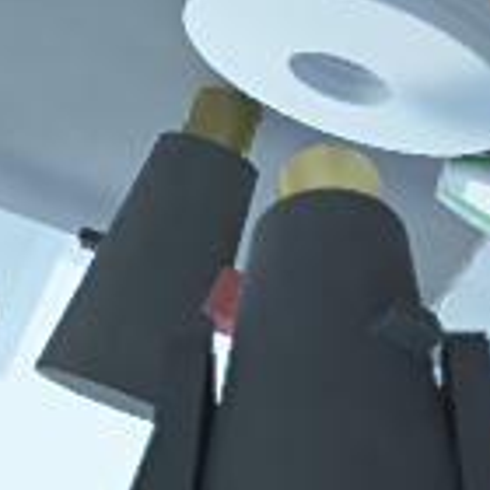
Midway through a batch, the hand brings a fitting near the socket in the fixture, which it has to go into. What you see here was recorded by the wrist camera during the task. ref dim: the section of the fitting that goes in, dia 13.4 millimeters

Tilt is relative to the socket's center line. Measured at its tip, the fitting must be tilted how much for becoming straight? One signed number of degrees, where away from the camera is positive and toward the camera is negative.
-29°

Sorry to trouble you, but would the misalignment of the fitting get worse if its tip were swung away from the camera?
Yes

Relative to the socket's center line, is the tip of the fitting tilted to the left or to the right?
left

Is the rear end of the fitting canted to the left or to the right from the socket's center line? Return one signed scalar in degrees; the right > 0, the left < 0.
13
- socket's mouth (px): [339, 79]
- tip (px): [329, 180]
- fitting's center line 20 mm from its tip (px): [329, 300]
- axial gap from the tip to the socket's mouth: 0.0141 m
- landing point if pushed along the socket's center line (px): [361, 87]
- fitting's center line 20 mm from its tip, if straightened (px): [279, 327]
